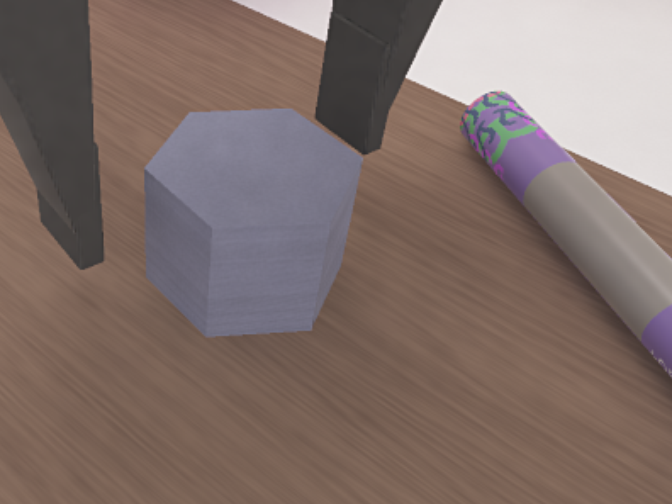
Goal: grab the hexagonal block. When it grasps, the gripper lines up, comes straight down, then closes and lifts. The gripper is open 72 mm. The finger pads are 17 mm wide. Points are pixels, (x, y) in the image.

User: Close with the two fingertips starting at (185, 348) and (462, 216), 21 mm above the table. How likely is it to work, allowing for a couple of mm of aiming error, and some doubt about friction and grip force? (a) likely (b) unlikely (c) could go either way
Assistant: b
